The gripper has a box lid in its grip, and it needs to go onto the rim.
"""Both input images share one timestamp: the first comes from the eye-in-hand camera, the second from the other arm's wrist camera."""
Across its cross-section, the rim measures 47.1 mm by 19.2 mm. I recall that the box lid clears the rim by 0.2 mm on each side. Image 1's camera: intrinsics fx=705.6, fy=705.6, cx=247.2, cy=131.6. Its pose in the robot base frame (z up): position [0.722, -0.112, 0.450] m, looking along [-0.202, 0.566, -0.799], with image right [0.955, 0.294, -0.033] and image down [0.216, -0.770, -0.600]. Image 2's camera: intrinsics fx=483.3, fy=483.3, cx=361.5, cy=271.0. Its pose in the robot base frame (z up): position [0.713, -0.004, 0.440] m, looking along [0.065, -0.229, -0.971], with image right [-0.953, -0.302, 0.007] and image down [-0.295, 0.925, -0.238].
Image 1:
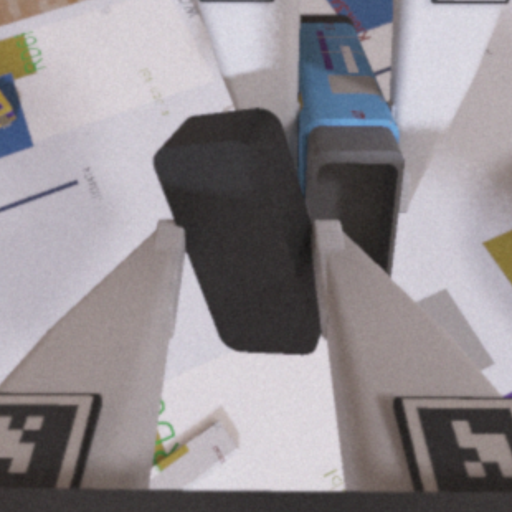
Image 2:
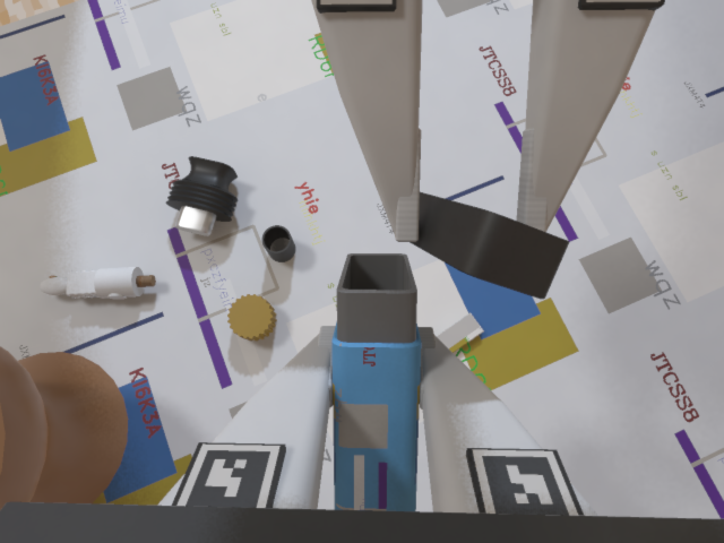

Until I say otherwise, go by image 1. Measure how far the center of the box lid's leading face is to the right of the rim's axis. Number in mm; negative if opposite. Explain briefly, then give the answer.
Leading end at x=260, y=217, rim at x=351, y=245
Gap along the axis ≈ 4.8 mm
Pushed straight on, it lands at x=259, y=204
Its miss has a component of 86.2 px to the left
Scale that way ≈ 4.59 px/mm
Offset = 86.2 / 4.59 = 18.8 mm
=> -18.8
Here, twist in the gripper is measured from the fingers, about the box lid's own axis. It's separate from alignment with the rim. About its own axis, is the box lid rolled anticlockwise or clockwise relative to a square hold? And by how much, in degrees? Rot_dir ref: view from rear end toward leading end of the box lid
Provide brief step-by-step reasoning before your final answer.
Across its leading end, its midline runs from x=213, y=219 to x=309, y=214
Square in the fingers, that would run from x=211, y=206 to x=311, y=228
So it's rolled about 18° anticlockwise
=> 18° anticlockwise
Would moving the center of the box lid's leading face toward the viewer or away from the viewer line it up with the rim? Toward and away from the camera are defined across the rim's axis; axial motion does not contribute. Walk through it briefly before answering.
Image 1: leading end at x=260, y=217, rim at x=351, y=245
Image 2: leading end at x=457, y=261, rim at x=377, y=269
Let g be the gap along the axis, d the offset away from image 1's camera, and s the offset to the right in image 1
s ≈ -18.8 mm
In image 1 it looks -9.4 mm out along the axis: 0.58 g + 0.81 d + 0.08 s = -9.4
In image 2 it looks 2.3 mm out along the axis: 0.97 g + 0.23 d - 0.03 s = 2.3
Solving: g = 4.9 mm, d = -13.3 mm
=> Away
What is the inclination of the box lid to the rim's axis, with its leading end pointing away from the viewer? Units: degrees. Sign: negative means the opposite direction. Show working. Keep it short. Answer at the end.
Leading end at x=260, y=217
10 mm back along its center line: x=243, y=246
If it were straight, that would be at x=260, y=245
The difference has a component of 0.9 px away from the viewer
At about 4.24 px/mm, that's 0.9 / 4.24 = 0.2 mm
Its rear end leans asin(0.2 / 10) = 1° that way, so its leading end points toward the viewer
=> -1
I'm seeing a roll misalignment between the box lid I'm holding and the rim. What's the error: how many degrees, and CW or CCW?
17° CCW
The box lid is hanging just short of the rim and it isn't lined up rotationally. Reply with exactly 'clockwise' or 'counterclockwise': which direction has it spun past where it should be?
counterclockwise
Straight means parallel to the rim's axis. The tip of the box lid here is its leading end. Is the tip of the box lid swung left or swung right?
It's swung right.
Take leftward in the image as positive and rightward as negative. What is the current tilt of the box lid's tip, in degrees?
-20°
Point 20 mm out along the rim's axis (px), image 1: x=364, y=304
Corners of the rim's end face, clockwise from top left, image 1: x=313, y=150, x=406, y=151, x=385, y=328, x=304, y=328
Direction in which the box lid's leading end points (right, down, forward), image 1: [0.34, -0.47, 0.81]
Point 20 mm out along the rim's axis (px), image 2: x=377, y=197
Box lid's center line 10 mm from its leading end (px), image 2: x=472, y=224
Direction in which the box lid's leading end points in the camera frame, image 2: [-0.34, 0.93, 0.16]
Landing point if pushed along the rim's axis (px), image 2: x=456, y=279
